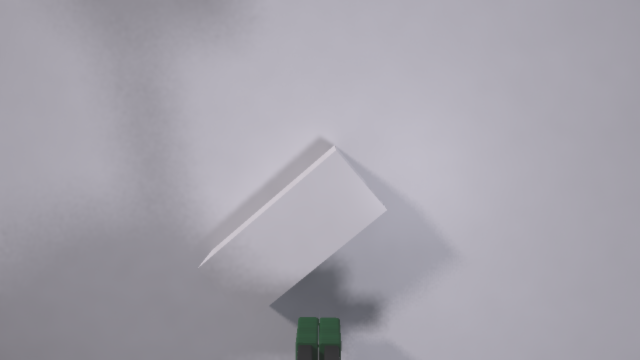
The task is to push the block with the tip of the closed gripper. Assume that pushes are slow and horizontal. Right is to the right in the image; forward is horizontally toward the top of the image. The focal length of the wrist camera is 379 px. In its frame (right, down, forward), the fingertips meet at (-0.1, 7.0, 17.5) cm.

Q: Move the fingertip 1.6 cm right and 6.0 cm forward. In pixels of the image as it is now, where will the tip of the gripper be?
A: (355, 205)

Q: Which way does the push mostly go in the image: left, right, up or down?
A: up

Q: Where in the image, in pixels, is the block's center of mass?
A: (292, 231)

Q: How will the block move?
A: It slides, and turns counterclockwise by about 20° (seen from above).

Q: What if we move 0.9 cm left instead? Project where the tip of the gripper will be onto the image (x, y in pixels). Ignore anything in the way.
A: (299, 330)

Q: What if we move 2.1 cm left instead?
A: (273, 330)

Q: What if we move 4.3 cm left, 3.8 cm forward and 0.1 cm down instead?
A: (222, 251)

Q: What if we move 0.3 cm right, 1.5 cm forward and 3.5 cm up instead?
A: (327, 350)
